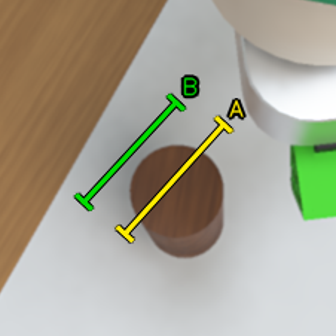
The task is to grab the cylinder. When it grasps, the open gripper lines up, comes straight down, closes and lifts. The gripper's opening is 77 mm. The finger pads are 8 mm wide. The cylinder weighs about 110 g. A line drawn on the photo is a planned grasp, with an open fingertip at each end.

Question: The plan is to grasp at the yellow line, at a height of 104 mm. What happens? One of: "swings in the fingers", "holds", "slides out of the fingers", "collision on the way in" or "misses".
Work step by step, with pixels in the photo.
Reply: Open fingertips: (124, 233) and (223, 124)
Way in: clear.
Between the pads: nothing. They close 6 mm short of it.
Answer: misses
